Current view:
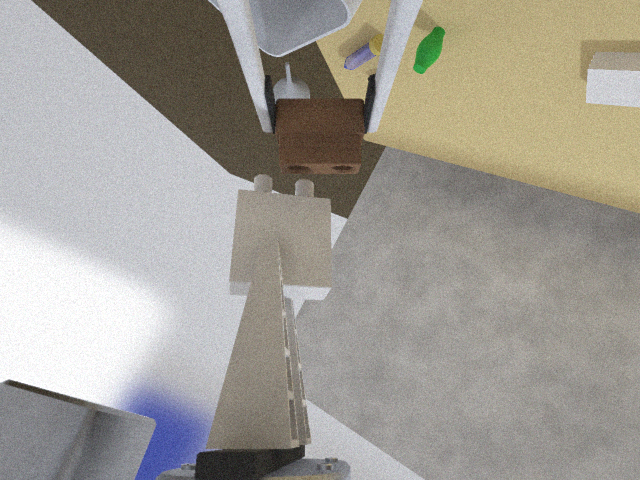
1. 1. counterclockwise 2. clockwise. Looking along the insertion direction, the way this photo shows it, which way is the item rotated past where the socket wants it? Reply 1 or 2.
2
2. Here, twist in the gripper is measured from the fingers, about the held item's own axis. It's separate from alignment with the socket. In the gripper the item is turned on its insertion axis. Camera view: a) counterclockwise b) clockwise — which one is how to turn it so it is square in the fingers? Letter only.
a
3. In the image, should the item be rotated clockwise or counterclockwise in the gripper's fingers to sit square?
counterclockwise
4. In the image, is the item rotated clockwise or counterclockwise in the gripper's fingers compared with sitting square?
clockwise
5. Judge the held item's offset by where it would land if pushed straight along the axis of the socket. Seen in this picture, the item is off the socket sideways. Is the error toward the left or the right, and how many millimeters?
Toward the left, 16 mm
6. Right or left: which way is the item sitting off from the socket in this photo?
left
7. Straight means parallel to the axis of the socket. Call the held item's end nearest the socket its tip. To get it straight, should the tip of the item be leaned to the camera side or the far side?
Lean it 19° to the camera side.
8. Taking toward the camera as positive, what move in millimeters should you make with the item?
13 mm
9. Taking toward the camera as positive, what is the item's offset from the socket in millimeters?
-13 mm
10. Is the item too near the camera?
No
